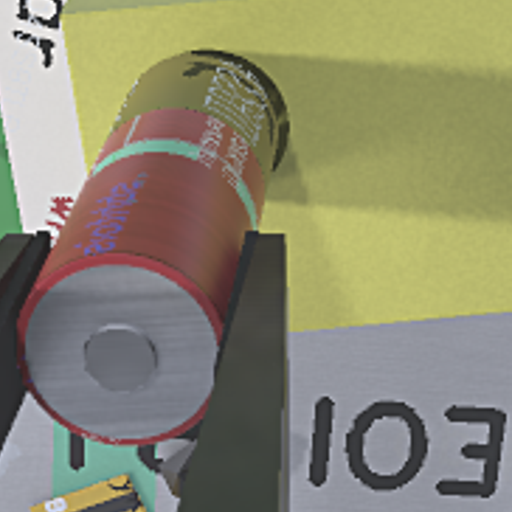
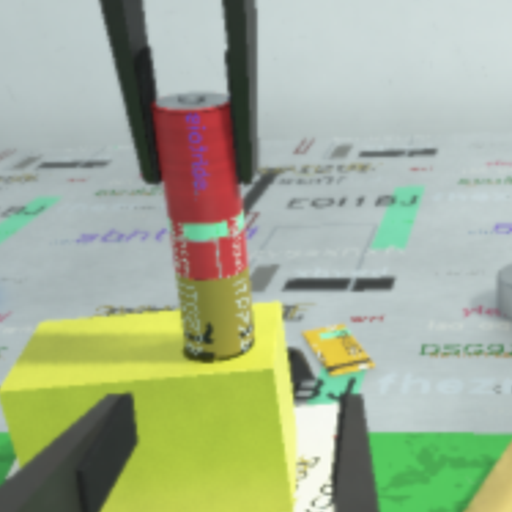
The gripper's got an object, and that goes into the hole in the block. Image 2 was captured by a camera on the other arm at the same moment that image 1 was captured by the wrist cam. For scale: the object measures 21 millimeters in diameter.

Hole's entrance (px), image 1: x=209, y=126
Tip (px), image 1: x=200, y=127
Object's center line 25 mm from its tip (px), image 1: x=177, y=193
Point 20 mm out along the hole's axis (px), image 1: x=201, y=179
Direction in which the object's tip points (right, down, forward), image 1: [0.00, -0.41, 0.91]
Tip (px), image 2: x=220, y=342
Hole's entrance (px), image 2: x=218, y=346
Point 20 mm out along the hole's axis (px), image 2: x=207, y=284
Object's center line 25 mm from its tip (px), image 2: x=211, y=263
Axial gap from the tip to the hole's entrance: 1.7 mm
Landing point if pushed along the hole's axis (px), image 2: x=221, y=347
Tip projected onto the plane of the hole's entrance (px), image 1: x=201, y=123
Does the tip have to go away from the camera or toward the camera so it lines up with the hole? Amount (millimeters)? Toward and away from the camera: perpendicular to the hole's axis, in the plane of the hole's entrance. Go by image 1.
0.2 mm away
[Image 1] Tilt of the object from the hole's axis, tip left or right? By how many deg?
3 deg right
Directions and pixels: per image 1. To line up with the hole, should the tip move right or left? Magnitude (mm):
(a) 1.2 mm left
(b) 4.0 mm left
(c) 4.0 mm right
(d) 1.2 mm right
d
